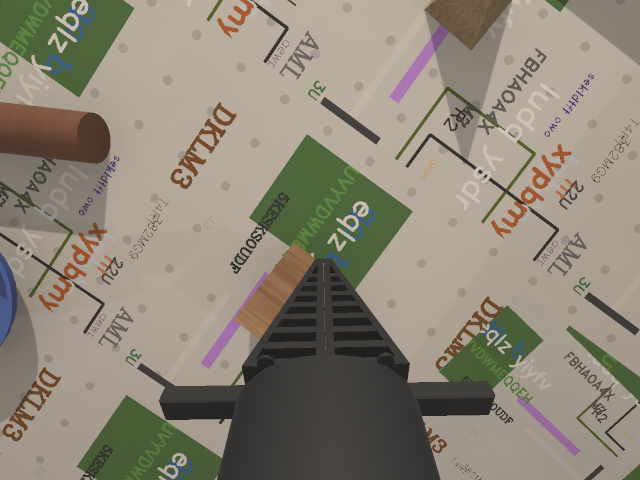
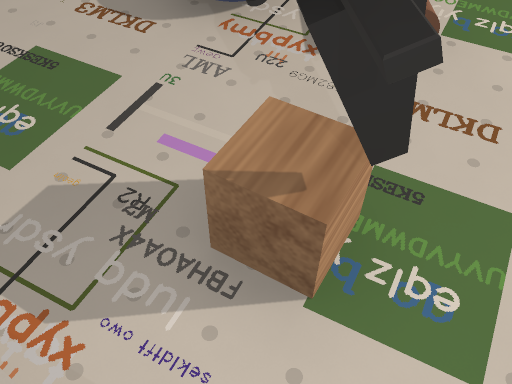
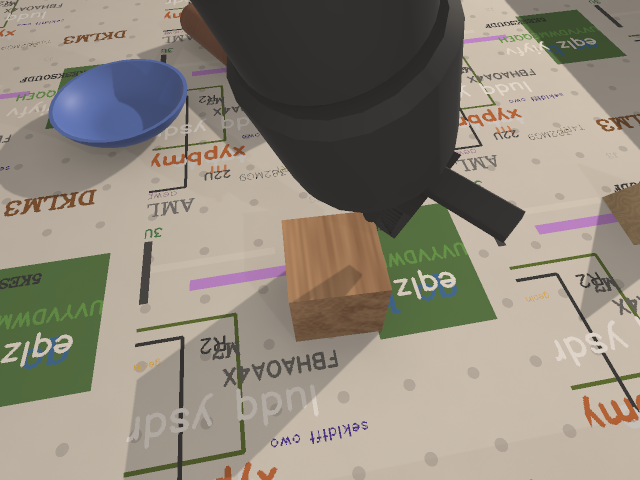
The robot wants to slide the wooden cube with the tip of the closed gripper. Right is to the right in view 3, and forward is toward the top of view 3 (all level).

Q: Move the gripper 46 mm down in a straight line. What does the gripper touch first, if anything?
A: The wooden cube
